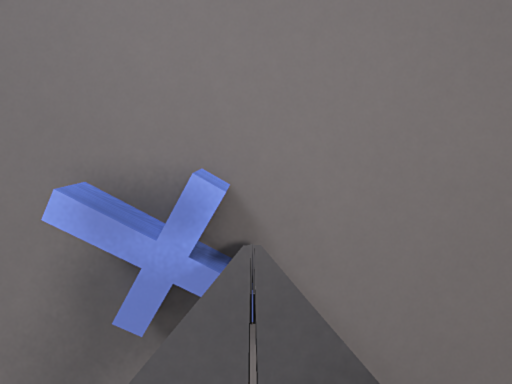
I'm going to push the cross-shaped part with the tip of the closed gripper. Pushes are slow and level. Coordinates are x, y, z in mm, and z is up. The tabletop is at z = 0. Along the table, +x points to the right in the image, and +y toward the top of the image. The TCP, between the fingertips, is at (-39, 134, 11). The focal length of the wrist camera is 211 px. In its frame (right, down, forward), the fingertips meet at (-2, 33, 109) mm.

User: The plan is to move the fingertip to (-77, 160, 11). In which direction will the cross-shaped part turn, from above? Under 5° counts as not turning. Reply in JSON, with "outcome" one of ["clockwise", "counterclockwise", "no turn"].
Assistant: {"outcome": "counterclockwise"}
